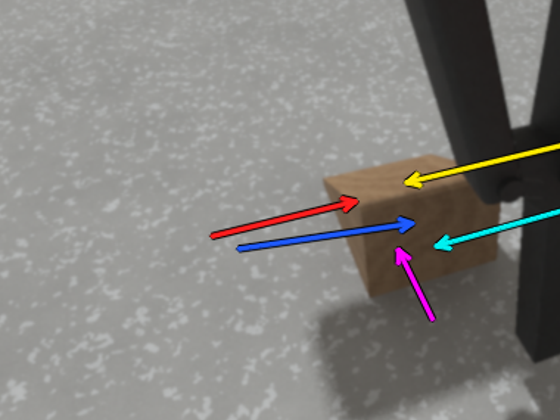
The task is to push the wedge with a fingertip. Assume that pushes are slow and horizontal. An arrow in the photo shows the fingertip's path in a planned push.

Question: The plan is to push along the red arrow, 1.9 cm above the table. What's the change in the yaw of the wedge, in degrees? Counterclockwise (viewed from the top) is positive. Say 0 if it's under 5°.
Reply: 0
